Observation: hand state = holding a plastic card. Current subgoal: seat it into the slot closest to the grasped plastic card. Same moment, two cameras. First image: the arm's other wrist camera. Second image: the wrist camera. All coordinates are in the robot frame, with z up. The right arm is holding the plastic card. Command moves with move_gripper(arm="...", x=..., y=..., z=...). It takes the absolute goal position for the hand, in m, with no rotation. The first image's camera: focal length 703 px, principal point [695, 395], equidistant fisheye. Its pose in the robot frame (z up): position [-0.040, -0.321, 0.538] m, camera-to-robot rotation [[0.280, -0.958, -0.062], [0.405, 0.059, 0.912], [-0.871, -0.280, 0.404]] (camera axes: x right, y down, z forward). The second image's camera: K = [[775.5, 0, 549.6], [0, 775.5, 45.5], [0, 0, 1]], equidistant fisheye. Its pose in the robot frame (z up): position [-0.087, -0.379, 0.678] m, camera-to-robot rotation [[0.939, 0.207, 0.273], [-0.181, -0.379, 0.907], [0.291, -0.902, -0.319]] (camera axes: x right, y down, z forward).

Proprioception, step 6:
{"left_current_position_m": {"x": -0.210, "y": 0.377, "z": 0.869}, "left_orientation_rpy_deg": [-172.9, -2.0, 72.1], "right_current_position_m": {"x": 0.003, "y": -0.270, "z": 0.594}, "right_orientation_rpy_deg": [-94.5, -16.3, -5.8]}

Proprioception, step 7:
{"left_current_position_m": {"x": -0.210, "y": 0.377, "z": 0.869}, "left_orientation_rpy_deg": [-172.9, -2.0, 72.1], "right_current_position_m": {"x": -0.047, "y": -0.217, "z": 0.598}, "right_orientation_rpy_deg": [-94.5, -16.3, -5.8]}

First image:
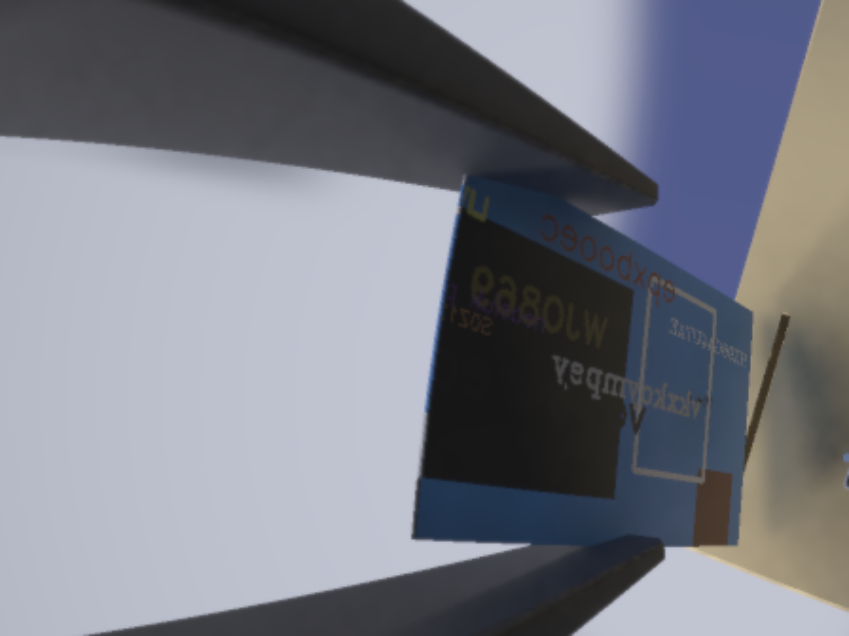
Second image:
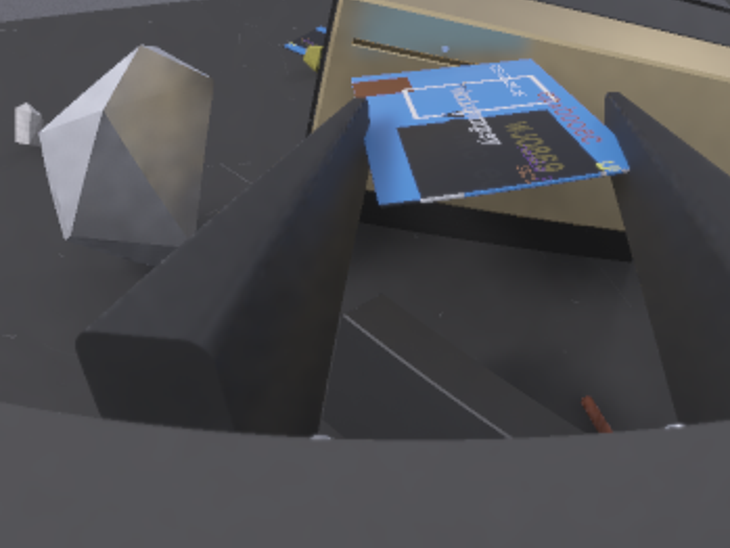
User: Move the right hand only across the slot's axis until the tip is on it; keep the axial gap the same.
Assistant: move_gripper(arm="right", x=-0.047, y=-0.217, z=0.598)

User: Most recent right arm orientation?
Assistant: [-94.5, -16.3, -5.8]
